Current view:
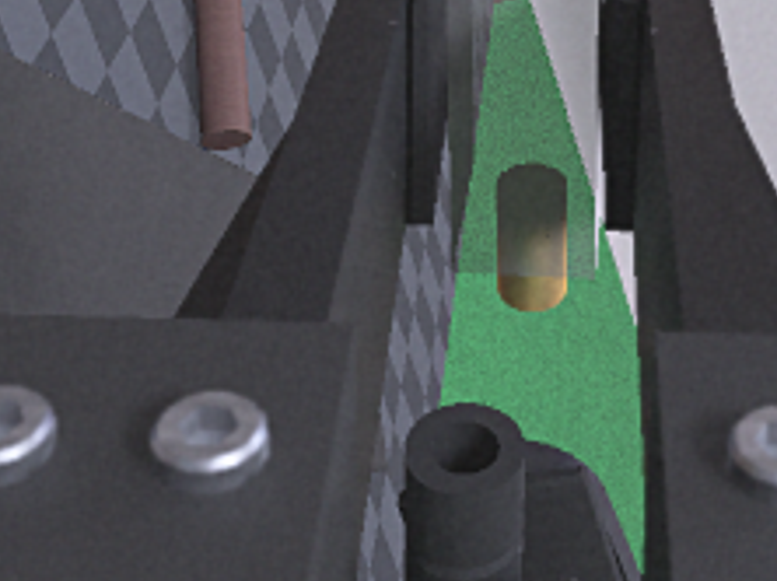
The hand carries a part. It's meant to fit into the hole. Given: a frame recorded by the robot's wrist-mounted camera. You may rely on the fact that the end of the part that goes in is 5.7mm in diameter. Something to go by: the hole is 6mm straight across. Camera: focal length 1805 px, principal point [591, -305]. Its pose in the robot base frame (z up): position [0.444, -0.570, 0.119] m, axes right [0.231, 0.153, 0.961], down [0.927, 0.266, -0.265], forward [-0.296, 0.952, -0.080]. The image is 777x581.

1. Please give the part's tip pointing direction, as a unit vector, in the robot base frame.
[0.75, 0.60, -0.28]
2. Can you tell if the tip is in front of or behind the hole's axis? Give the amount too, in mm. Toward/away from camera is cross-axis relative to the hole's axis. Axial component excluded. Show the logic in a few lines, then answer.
Tip at [532, 289], hole at [464, 447]
Gap along the axis ≈ 19.9 mm
Pushed straight in, it lands at [525, 476]
Its miss has a component of 28.0 px toward the viewer
Scale that way ≈ 8.97 px/mm
Offset = 28.0 / 8.97 = 3.1 mm
So: 3.1 mm in front
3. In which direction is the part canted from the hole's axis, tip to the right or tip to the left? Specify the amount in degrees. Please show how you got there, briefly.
Tip at [532, 289]
20 mm back along its center line: [531, 80]
If it were straight, that would be at [539, 81]
The difference has a component of 8.0 px to the left
At about 13.0 px/mm, that's 8.0 / 13.0 = 0.6 mm
Its back end leans asin(0.6 / 20) = 2° that way, so its tip points to the right
So: 2° right
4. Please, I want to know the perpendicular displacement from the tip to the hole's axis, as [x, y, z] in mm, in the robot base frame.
[-3.3, 1.4, -5.0]
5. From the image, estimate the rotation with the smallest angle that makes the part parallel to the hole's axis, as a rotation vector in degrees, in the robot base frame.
[-1, 1, 0]
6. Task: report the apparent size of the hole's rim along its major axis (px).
70
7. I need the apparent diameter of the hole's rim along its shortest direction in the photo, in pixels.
53
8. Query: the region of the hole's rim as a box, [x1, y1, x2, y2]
[430, 421, 499, 474]
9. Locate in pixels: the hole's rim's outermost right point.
[499, 447]
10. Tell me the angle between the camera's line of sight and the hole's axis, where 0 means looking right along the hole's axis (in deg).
45
